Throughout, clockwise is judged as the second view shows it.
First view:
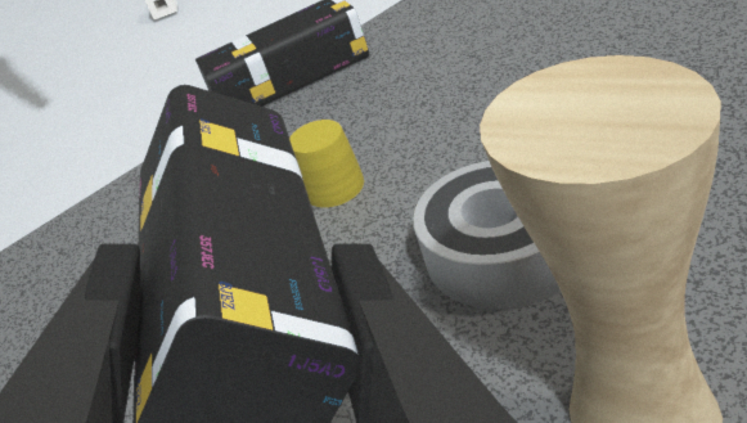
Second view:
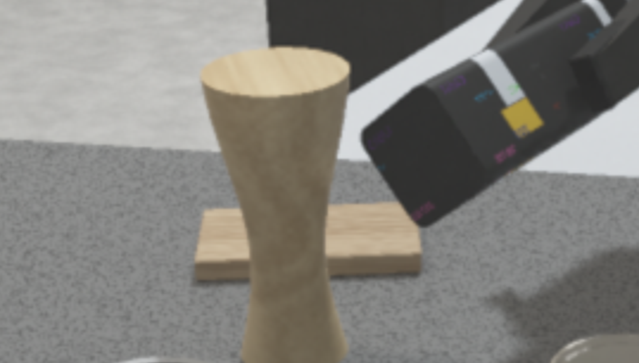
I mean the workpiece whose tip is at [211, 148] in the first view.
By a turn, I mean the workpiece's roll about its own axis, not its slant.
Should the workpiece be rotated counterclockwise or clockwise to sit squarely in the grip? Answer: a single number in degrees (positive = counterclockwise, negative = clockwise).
-20
